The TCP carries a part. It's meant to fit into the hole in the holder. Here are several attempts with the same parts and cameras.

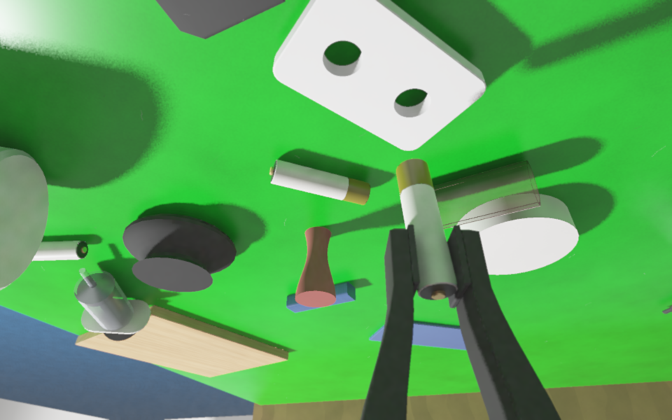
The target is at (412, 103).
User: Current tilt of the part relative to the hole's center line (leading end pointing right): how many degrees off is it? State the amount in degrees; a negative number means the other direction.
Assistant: -3
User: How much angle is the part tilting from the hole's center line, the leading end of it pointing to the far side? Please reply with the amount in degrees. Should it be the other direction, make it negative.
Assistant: 0
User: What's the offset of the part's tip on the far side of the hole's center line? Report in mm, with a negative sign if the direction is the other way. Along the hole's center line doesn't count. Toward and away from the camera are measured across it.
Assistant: 10.6
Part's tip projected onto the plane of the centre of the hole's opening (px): (406, 128)
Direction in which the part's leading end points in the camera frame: [-0.04, -0.80, 0.60]

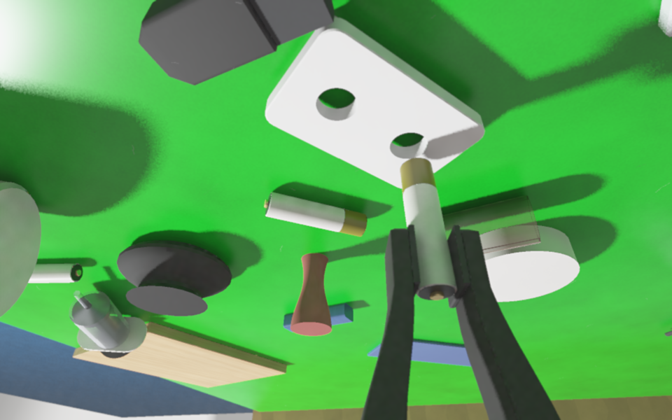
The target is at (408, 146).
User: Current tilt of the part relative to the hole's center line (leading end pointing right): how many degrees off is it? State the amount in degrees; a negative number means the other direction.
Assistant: -1
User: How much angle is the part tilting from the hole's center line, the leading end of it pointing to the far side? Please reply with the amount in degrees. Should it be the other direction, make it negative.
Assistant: 0
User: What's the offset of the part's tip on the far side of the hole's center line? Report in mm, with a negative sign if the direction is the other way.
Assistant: 5.1
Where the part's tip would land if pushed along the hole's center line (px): (414, 156)
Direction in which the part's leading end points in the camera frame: [-0.01, -0.81, 0.59]

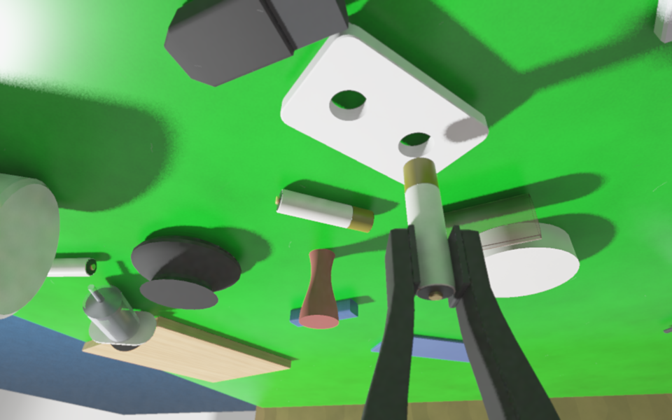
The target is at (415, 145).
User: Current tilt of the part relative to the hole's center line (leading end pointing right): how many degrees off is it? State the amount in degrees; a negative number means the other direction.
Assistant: 0
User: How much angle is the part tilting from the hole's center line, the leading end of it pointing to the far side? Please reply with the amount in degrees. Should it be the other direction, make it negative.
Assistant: 0
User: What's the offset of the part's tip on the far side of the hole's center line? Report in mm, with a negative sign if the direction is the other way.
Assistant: 0.0
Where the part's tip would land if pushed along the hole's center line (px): (415, 145)
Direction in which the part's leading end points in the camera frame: [0.02, -0.81, 0.58]

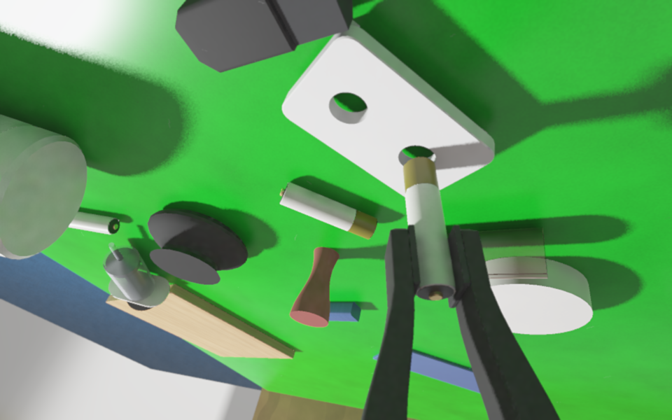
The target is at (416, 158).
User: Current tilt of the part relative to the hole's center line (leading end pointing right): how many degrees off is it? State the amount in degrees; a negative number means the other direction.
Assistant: -12
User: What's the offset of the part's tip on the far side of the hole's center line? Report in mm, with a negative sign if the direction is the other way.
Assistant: 1.1
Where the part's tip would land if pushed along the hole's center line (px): (419, 161)
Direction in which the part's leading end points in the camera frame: [0.02, -0.81, 0.58]
